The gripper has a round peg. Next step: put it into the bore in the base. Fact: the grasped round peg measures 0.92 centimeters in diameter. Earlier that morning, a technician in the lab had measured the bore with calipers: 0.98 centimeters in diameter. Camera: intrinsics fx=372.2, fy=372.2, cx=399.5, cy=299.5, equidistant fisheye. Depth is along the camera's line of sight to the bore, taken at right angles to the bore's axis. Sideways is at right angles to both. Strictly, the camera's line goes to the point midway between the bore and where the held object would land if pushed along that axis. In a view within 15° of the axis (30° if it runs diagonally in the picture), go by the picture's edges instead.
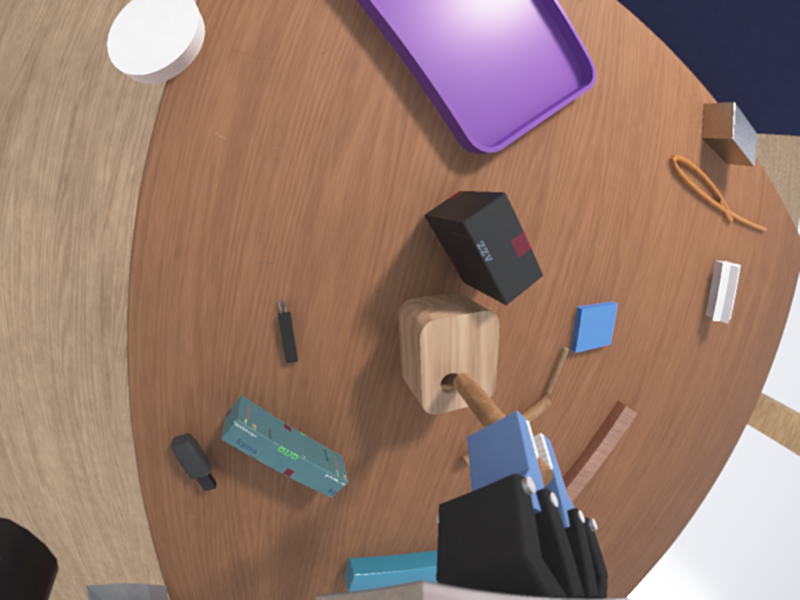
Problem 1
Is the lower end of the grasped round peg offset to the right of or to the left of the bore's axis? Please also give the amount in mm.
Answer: Right, 4.7 mm
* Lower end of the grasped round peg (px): (462, 381)
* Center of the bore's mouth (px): (450, 383)
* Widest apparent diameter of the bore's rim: 21 px
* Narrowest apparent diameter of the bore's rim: 16 px
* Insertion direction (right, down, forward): [-0.29, -0.27, 0.92]
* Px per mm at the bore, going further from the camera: 1.7
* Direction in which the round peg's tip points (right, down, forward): [-0.23, -0.29, 0.93]
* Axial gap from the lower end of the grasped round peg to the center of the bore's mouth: 4.7 mm
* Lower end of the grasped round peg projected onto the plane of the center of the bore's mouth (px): (458, 376)
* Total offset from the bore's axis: 4.7 mm
